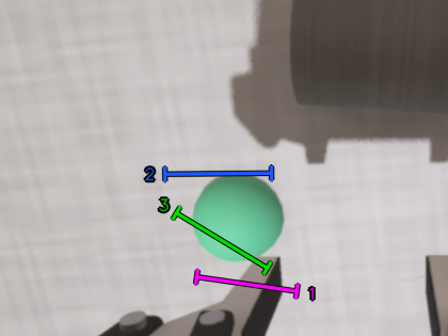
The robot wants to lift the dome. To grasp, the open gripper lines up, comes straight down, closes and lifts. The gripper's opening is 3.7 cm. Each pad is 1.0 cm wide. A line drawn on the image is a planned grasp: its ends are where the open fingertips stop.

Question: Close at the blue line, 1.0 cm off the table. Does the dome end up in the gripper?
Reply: No
